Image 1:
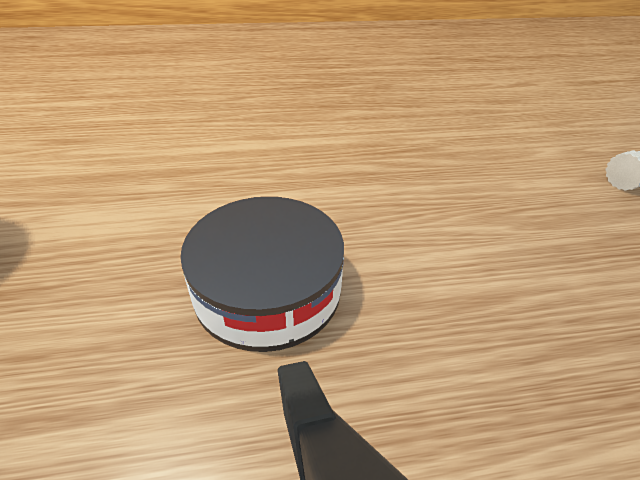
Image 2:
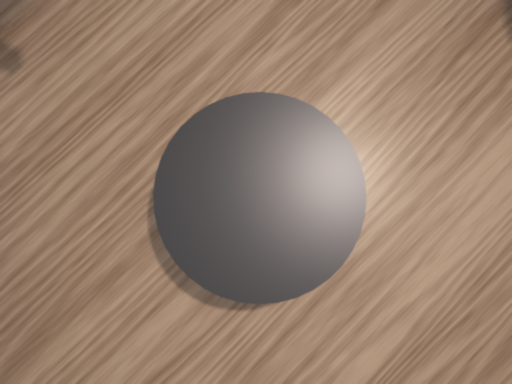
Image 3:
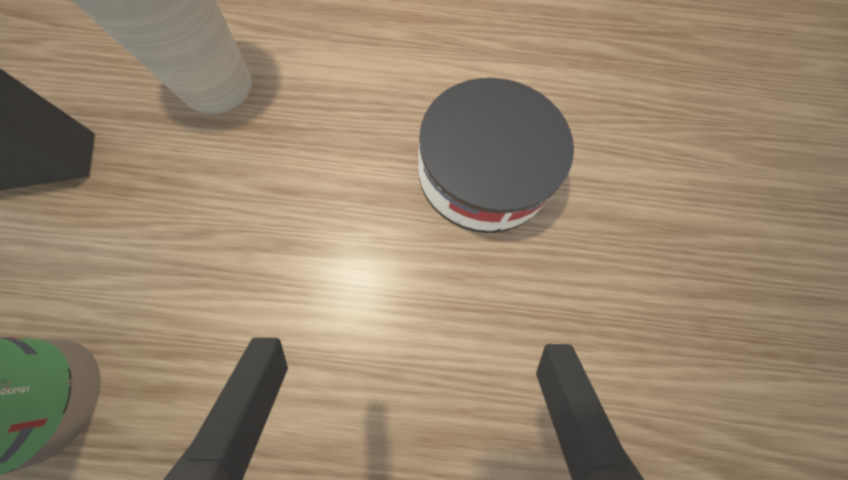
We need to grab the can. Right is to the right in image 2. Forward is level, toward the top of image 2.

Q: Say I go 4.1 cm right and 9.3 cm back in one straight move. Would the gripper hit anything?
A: No
